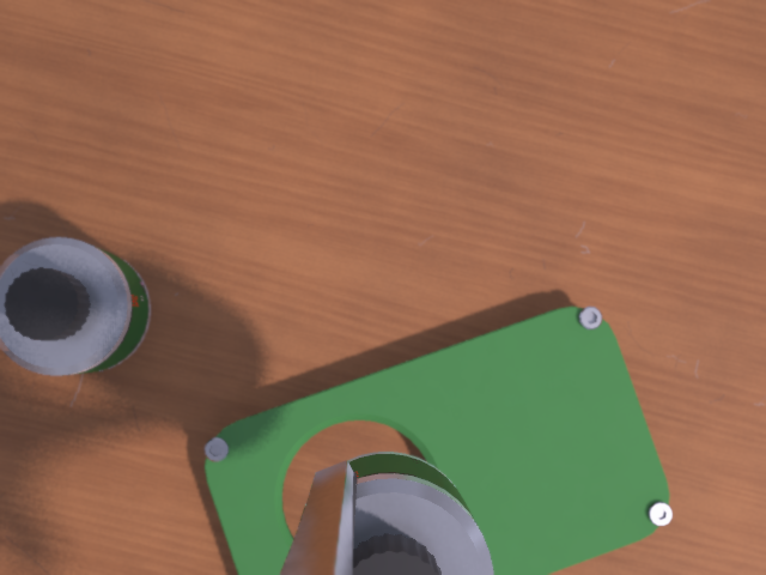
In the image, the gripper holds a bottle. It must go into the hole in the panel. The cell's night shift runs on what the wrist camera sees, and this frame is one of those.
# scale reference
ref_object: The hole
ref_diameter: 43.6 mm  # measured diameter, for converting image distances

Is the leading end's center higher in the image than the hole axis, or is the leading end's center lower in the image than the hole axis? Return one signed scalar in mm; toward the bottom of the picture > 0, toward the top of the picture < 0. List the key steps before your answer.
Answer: Leading end at (385, 536), hole at (359, 498)
Gap along the axis ≈ 73.5 mm
Pushed straight in, it lands at (371, 486)
Its miss has a component of 12.5 px toward the top of the picture
Scale that way ≈ 3.6 px/mm
Offset = 12.5 / 3.6 = 3.5 mm
Answer: -3.5
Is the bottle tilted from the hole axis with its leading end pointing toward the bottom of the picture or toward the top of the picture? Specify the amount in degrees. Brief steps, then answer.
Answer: Leading end at (385, 536)
20 mm back along its center line: (387, 561)
If it were straight, that would be at (391, 557)
The difference has a component of 4.0 px toward the bottom of the picture
At about 5.45 px/mm, that's 4.0 / 5.45 = 0.7 mm
Its rear end leans asin(0.7 / 20) = 2° that way, so its leading end points toward the top of the picture
Answer: Up, 2°
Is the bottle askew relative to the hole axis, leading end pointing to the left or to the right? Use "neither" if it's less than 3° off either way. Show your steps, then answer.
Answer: Leading end at (385, 536)
20 mm back along its center line: (387, 561)
If it were straight, that would be at (391, 557)
The difference has a component of 3.0 px to the left
At about 5.36 px/mm, that's 3.0 / 5.36 = 0.6 mm
Its rear end leans asin(0.6 / 20) = 2° that way, so its leading end points to the right
Answer: neither
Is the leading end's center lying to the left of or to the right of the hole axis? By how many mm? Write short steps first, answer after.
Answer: Leading end at (385, 536), hole at (359, 498)
Gap along the axis ≈ 73.5 mm
Pushed straight in, it lands at (371, 486)
Its miss has a component of 12.5 px to the right
Scale that way ≈ 3.56 px/mm
Offset = 12.5 / 3.56 = 3.5 mm
Answer: Right, 3.5 mm
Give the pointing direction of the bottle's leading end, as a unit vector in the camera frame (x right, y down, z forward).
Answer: [-0.02, 0.02, 1.00]
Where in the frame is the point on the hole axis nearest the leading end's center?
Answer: (368, 554)
